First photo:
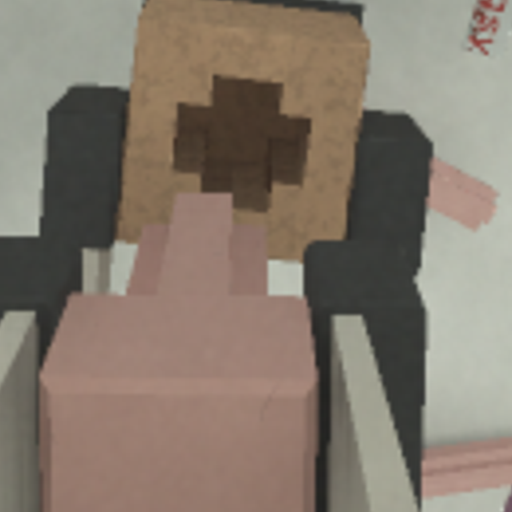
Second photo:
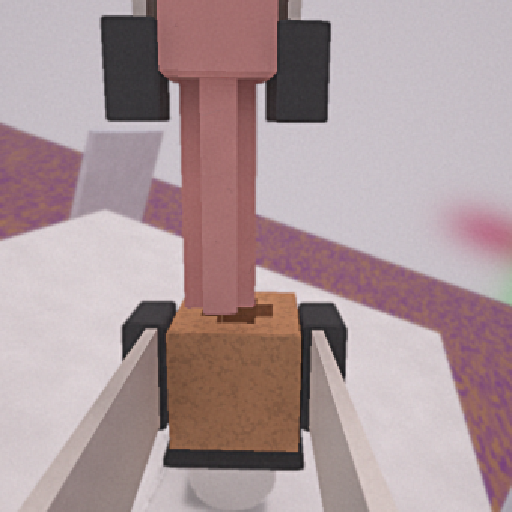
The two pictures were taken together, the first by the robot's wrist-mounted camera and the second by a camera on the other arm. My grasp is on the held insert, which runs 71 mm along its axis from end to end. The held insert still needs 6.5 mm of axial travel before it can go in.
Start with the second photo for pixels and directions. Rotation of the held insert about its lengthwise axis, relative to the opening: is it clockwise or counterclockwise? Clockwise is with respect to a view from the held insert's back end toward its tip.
counterclockwise
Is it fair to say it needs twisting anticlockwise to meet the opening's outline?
No
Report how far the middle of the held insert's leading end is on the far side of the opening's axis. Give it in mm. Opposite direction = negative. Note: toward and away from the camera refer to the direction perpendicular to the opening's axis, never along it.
-12.8
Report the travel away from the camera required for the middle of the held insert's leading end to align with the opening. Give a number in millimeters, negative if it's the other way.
12.8
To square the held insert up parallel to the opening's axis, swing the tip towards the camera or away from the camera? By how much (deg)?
0°
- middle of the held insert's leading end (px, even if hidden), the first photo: x=204, y=250
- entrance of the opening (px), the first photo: x=241, y=144
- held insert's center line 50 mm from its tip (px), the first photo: x=188, y=406
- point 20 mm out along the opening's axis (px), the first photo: x=240, y=181
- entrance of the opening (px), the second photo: x=237, y=309
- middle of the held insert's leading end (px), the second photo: x=220, y=303
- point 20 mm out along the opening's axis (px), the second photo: x=237, y=233
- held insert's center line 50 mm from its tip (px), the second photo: x=217, y=75
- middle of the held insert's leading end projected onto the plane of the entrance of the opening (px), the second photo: x=220, y=329
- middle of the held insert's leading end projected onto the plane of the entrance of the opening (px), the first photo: x=206, y=236
